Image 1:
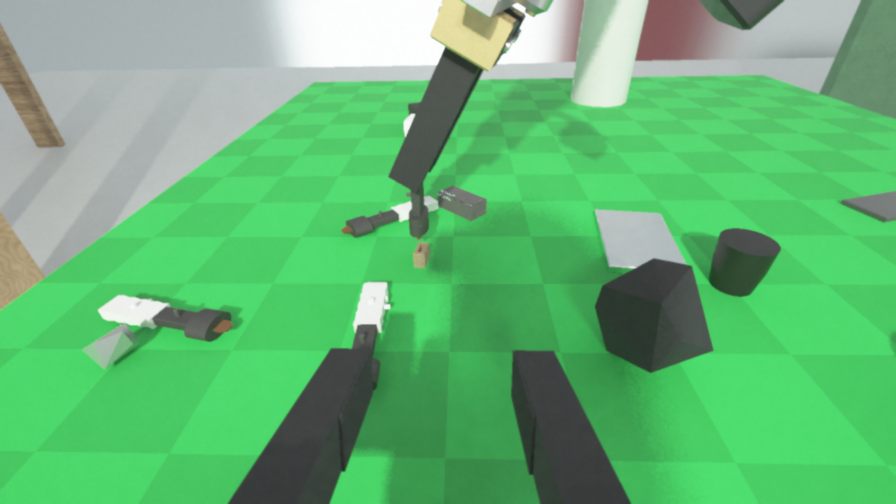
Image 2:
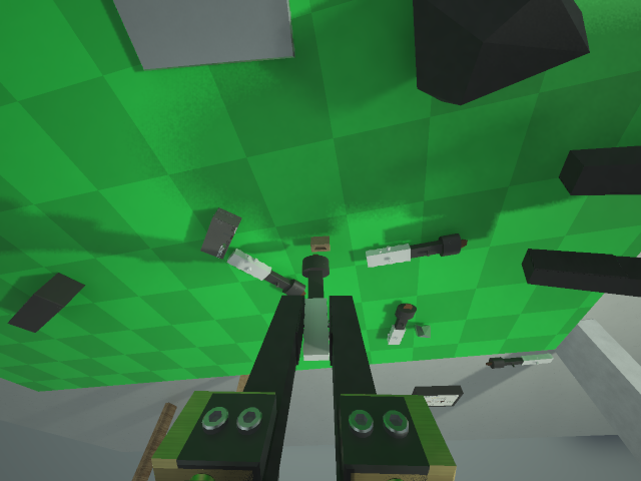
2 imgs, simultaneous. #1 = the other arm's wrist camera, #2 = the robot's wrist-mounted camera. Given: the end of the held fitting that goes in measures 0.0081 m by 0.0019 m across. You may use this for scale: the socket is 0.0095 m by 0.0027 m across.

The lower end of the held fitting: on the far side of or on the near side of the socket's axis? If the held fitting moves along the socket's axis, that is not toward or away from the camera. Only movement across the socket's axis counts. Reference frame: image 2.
Far side
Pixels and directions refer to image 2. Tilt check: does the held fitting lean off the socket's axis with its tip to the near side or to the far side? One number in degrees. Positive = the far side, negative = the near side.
+1
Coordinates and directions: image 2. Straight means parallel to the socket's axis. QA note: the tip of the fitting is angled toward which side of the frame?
Left
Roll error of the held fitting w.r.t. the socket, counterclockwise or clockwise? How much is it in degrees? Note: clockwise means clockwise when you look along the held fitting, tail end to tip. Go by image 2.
4° clockwise
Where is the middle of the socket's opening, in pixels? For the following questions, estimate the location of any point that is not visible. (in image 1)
(421, 248)
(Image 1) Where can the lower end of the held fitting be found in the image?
(419, 238)
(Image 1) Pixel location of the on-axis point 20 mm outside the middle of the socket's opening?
(419, 219)
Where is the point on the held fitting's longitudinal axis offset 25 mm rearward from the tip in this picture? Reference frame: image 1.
(417, 202)
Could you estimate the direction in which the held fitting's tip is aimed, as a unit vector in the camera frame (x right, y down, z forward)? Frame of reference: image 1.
[0.01, 0.81, 0.58]
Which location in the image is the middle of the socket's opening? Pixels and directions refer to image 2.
(320, 248)
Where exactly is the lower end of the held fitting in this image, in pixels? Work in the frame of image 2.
(315, 254)
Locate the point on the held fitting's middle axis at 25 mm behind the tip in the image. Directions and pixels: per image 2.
(315, 280)
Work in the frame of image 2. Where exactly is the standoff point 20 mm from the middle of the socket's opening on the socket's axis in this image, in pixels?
(320, 268)
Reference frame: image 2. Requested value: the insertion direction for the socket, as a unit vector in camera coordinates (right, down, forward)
[0.01, -0.64, 0.77]
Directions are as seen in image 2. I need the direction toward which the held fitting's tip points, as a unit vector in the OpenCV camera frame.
[-0.02, -0.62, 0.78]
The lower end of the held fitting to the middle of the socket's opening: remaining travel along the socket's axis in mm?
4.9 mm
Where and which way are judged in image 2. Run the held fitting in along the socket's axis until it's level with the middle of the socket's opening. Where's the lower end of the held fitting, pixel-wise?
(315, 250)
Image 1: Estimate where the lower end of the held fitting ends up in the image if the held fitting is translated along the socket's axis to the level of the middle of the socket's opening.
(420, 244)
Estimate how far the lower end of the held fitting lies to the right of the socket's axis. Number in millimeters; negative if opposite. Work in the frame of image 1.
-0.6
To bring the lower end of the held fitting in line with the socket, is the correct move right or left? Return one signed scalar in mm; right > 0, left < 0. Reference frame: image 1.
+0.6
